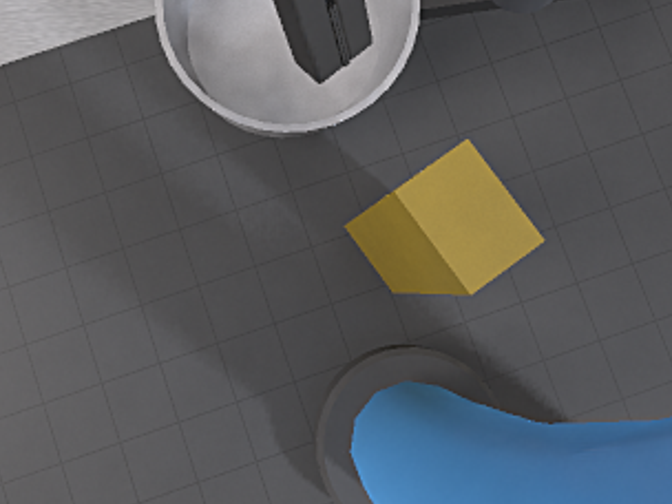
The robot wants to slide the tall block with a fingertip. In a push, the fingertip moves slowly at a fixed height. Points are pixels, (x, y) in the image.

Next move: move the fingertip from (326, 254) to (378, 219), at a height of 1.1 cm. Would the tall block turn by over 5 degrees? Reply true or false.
true

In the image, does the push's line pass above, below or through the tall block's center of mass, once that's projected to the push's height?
Above it

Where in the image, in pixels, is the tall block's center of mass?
(422, 231)
